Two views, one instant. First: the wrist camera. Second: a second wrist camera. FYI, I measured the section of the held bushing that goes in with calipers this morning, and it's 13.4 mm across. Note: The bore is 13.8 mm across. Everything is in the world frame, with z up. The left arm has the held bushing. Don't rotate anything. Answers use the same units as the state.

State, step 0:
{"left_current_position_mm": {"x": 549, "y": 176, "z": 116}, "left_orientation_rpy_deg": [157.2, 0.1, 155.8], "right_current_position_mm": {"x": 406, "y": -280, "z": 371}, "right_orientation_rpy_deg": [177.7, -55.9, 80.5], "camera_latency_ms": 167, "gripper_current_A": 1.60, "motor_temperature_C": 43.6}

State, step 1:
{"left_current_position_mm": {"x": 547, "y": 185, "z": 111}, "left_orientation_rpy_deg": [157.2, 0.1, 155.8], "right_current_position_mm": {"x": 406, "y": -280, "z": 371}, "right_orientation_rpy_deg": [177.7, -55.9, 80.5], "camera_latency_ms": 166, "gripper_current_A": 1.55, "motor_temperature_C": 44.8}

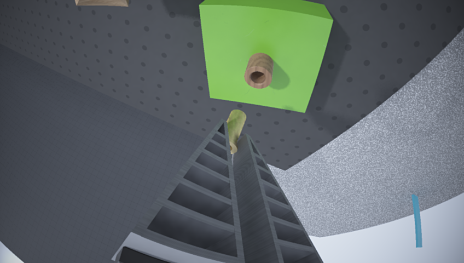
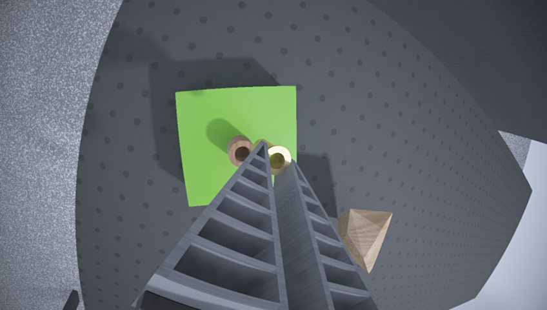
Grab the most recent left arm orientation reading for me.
[157.2, 0.1, 155.8]
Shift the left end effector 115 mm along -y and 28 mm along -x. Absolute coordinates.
{"x": 519, "y": 70, "z": 111}
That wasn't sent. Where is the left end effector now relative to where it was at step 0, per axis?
{"x": -2, "y": 9, "z": -5}
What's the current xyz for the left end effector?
{"x": 547, "y": 185, "z": 111}
